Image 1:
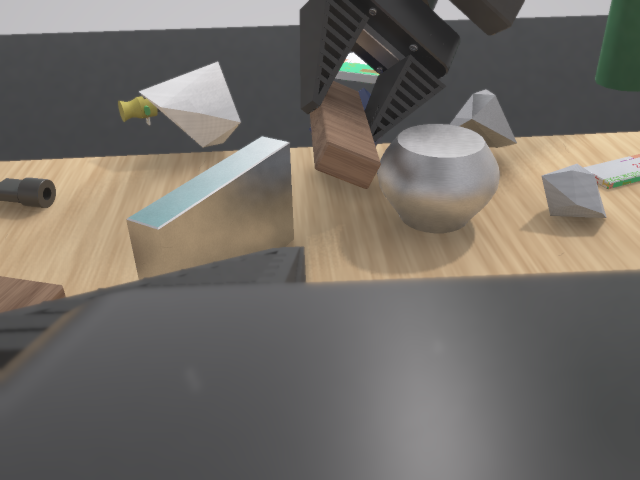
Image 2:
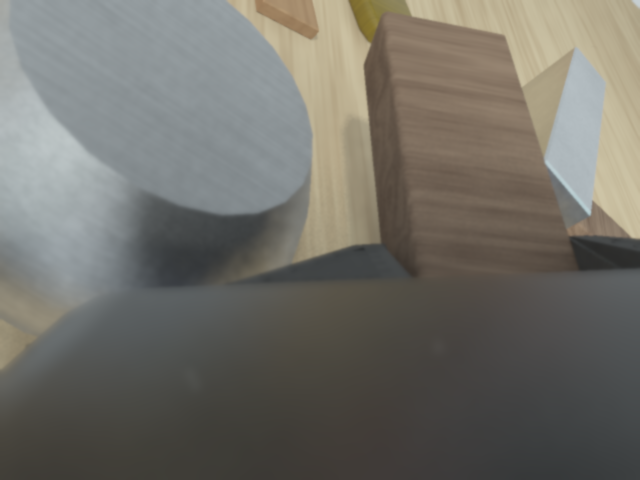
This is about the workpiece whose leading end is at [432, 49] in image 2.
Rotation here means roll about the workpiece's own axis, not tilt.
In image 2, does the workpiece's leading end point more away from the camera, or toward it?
away
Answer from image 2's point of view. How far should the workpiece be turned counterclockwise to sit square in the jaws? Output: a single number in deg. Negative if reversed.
15
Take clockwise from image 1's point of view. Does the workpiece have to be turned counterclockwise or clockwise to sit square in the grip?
clockwise
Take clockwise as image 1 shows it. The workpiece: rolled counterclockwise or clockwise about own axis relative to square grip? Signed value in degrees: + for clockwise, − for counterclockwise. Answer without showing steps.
-15
